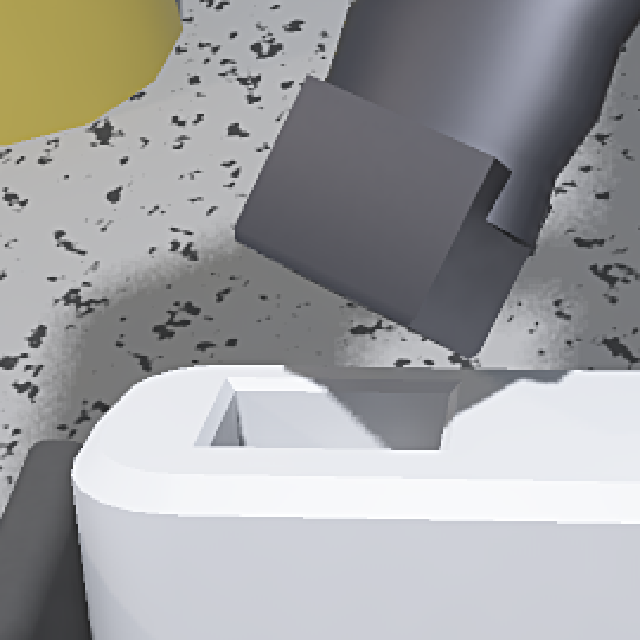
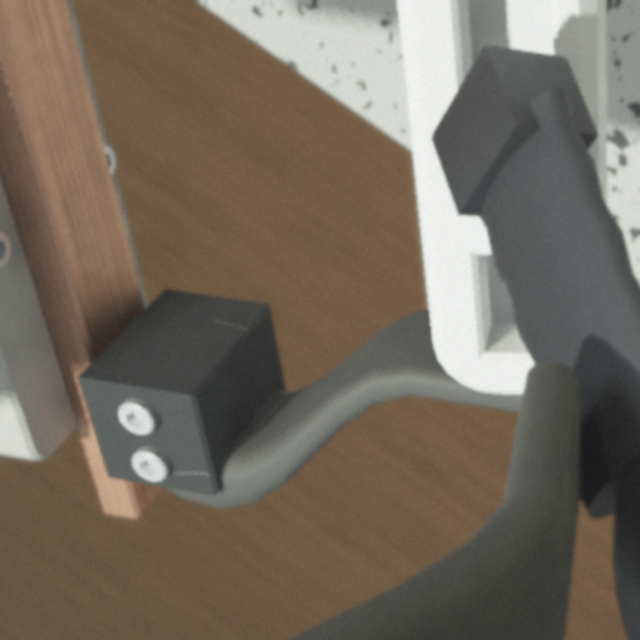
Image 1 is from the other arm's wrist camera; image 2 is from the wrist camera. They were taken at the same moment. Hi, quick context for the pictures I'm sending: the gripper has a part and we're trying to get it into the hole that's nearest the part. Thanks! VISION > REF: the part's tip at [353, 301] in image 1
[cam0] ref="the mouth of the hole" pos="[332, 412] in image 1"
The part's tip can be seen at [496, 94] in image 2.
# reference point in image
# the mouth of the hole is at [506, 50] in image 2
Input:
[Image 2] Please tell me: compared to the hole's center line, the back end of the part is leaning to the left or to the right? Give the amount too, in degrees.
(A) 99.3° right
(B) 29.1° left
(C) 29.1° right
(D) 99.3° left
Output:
C
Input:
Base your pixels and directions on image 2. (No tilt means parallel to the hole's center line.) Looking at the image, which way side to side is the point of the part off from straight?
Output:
Left
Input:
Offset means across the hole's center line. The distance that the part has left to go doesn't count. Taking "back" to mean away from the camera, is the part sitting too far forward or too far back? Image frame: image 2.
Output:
too far back
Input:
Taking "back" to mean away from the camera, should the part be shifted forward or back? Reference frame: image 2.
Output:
forward
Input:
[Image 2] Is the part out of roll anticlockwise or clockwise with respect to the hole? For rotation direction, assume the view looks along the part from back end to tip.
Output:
clockwise
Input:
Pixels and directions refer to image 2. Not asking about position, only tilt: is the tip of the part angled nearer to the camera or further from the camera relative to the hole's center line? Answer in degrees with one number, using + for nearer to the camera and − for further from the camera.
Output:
19.7
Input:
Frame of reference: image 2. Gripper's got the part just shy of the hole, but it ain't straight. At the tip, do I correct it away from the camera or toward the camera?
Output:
Away
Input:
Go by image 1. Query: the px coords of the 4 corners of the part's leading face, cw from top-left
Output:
[235, 240], [407, 326], [468, 359], [305, 279]
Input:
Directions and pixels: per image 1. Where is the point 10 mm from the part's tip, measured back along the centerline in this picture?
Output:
[432, 141]
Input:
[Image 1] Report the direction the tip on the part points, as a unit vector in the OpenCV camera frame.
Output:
[-0.45, 0.89, 0.08]
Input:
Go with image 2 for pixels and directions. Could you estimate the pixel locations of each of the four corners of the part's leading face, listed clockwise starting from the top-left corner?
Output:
[484, 43], [561, 55], [506, 140], [432, 132]
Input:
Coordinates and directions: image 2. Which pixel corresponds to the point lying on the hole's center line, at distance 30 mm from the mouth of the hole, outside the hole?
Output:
[463, 193]
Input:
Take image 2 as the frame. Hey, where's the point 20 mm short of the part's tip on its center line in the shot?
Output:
[560, 262]
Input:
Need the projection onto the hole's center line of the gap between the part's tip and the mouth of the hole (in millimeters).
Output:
7
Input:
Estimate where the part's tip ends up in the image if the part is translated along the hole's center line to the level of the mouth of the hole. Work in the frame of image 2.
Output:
[504, 65]
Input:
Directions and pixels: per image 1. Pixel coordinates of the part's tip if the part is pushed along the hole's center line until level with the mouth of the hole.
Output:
[358, 414]
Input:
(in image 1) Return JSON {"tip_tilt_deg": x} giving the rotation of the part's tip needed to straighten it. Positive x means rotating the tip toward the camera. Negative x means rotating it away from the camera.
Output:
{"tip_tilt_deg": -20.3}
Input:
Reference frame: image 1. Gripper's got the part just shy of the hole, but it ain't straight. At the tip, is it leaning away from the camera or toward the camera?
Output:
Toward
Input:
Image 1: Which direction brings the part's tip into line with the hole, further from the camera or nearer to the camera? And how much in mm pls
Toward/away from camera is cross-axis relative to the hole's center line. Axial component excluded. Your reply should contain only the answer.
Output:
0 mm
